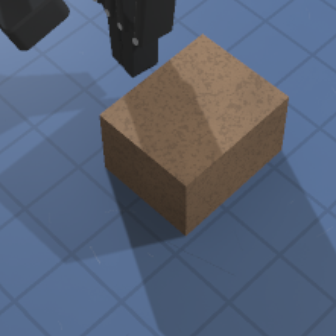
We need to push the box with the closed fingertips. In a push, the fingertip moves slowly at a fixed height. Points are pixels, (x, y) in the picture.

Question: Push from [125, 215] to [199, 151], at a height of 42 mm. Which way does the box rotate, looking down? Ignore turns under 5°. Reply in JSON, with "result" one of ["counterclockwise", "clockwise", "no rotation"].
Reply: {"result": "counterclockwise"}
